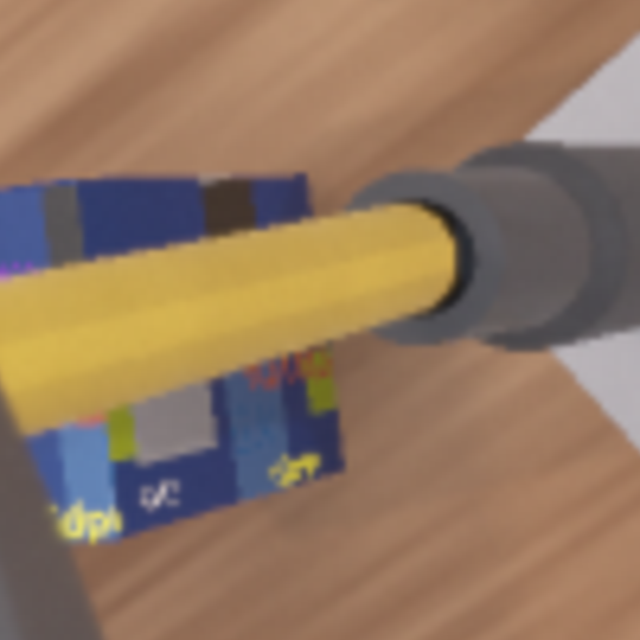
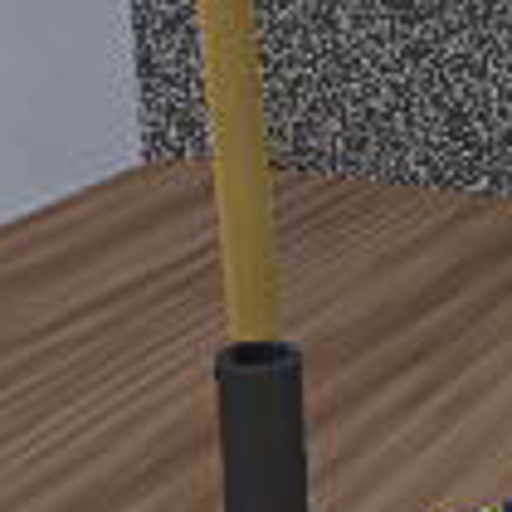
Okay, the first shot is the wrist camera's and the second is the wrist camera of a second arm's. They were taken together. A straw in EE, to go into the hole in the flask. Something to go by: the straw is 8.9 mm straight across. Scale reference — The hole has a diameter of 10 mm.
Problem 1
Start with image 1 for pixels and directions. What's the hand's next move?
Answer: Swing the straw's tail end 2° toward the top of the picture, pivoting on its tip. Then slide it straight in.
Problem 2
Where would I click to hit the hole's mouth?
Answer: (415, 258)
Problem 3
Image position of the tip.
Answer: (400, 259)
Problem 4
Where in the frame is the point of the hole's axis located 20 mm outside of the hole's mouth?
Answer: (343, 265)
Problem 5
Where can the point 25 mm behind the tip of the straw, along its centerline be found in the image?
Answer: (316, 280)
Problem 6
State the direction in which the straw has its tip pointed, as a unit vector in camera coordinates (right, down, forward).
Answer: [0.46, -0.04, 0.89]
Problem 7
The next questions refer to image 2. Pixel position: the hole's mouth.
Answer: (258, 355)
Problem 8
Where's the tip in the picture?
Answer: (256, 331)
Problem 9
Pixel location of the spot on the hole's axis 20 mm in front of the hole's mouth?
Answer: (251, 241)
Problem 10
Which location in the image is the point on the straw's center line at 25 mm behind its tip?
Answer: (242, 186)
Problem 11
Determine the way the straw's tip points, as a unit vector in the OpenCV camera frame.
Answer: [0.09, 0.93, 0.35]
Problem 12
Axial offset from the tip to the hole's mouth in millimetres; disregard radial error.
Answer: 4.4 mm
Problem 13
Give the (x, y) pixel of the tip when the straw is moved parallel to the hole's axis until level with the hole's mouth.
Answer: (257, 355)
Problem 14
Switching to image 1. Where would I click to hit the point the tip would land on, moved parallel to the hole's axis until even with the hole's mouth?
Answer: (415, 257)
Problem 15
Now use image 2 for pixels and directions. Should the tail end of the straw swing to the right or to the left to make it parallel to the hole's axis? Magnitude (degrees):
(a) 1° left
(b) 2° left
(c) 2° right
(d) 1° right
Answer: c
